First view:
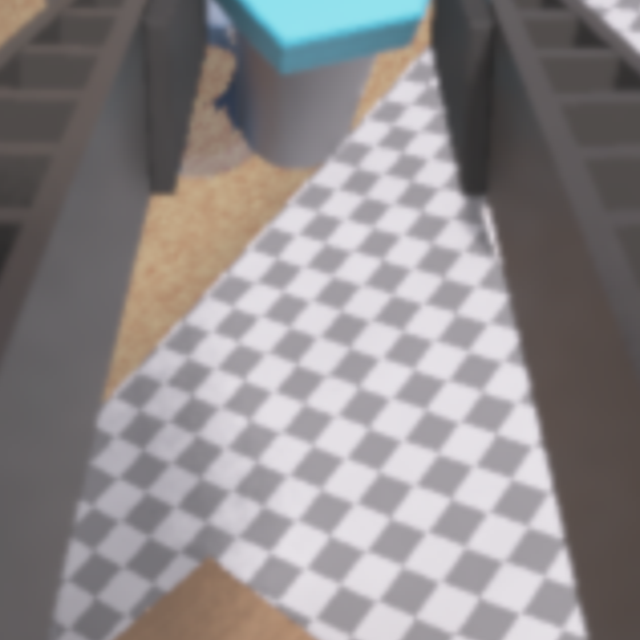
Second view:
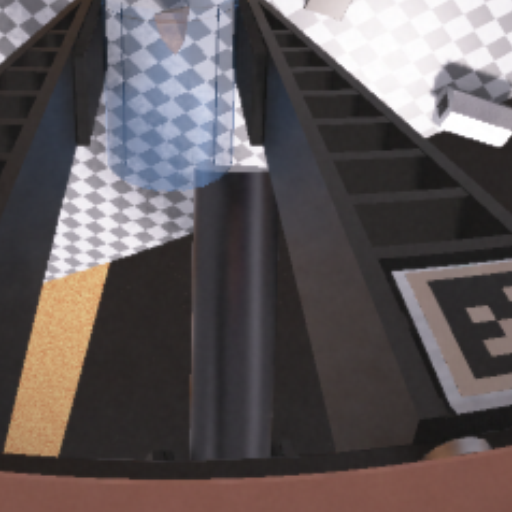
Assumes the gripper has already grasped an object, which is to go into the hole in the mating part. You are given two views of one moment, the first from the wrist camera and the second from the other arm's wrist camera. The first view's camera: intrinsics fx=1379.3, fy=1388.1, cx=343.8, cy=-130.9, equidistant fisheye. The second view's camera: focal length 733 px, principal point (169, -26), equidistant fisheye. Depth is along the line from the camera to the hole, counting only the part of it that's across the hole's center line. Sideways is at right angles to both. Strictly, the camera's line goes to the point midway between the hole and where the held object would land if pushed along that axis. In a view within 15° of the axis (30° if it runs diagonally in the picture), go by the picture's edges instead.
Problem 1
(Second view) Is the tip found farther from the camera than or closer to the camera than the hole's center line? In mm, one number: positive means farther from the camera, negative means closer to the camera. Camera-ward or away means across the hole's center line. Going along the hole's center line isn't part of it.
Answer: 5.0
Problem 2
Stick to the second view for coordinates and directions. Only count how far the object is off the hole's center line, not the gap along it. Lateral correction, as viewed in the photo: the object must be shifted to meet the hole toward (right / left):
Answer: Left
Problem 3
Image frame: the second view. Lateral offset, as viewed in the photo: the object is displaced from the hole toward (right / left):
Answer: Right
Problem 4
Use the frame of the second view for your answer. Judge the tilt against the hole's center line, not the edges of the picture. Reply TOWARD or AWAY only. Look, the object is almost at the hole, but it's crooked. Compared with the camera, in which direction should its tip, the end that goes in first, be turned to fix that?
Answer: TOWARD
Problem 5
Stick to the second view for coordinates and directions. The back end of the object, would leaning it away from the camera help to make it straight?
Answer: Yes
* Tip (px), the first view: (294, 113)
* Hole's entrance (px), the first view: (199, 101)
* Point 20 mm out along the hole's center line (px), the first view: (209, 131)
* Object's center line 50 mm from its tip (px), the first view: (306, 38)
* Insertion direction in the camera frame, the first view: [-0.18, -0.08, 0.98]
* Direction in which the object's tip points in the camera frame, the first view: [-0.07, 0.37, 0.93]
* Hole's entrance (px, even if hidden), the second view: (169, 158)
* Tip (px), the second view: (236, 168)
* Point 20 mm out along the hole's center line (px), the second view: (169, 231)
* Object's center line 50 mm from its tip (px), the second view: (232, 373)
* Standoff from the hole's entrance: 5.4 mm
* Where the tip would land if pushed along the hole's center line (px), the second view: (237, 148)
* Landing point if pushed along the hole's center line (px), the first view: (290, 105)
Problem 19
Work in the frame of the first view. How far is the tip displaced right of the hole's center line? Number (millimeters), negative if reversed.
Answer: 14.1
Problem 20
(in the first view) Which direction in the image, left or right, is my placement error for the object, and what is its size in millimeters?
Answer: Right, 14.1 mm
